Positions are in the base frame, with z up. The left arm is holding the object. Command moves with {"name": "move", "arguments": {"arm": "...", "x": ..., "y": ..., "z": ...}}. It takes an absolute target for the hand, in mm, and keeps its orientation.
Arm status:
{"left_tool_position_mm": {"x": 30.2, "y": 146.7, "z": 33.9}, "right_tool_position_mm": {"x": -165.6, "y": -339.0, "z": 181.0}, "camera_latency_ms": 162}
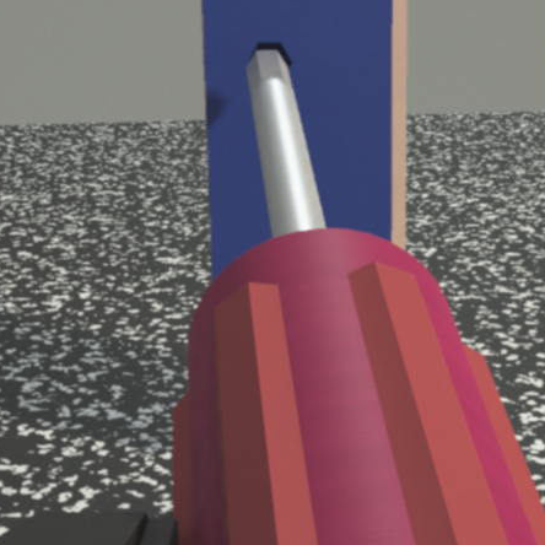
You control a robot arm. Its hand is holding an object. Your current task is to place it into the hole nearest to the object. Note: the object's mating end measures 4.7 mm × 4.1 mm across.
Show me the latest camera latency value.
162 ms

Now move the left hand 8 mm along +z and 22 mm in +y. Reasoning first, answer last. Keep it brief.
Now at {"x": 30.2, "y": 146.7, "z": 33.9}
Move by {"x": 0.0, "y": 22.0, "z": 8.0}
x: 30.2 + 0.0 = 30.2
y: 146.7 + 22.0 = 168.7
z: 33.9 + 8.0 = 41.9
Final answer: {"name": "move", "arguments": {"arm": "left", "x": 30.2, "y": 168.7, "z": 41.9}}
